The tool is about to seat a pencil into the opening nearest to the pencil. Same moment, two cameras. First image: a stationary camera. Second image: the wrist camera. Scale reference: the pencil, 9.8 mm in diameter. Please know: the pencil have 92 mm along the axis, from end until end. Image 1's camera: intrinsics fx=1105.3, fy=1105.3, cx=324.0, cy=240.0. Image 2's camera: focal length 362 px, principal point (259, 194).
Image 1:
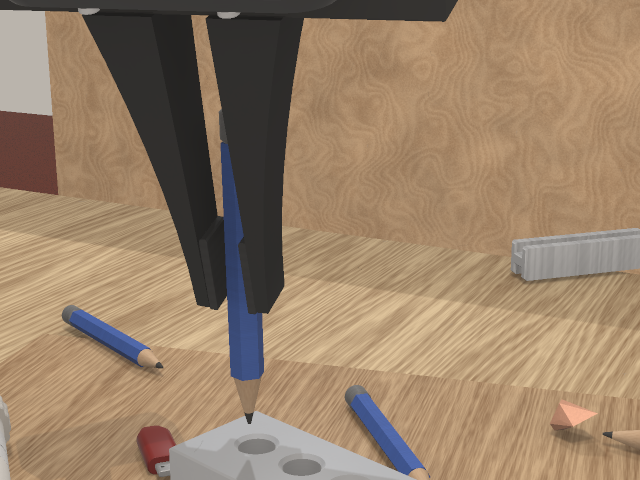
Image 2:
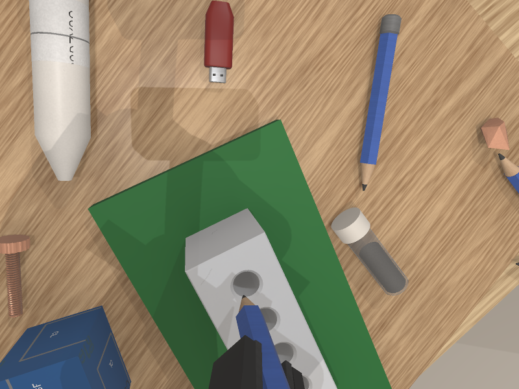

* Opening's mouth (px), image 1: (256, 443)
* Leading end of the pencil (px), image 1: (249, 423)
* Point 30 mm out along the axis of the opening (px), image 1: (254, 348)
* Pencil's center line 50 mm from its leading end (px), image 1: (242, 258)
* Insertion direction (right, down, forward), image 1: [0.00, 0.96, 0.28]
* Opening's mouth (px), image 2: (246, 285)
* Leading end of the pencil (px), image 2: (243, 296)
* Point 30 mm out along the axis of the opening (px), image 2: (261, 324)
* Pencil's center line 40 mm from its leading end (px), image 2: (263, 362)
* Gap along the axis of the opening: 7.3 mm
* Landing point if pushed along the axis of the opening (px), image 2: (240, 288)
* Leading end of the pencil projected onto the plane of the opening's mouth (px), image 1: (249, 446)

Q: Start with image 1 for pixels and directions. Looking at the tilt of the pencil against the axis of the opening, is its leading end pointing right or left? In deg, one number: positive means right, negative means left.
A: 0.8

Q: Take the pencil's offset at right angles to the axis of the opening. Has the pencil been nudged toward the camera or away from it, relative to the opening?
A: Toward it

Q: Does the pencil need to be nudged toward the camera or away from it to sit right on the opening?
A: Away from it

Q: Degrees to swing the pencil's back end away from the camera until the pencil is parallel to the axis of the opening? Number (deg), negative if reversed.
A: 0.4
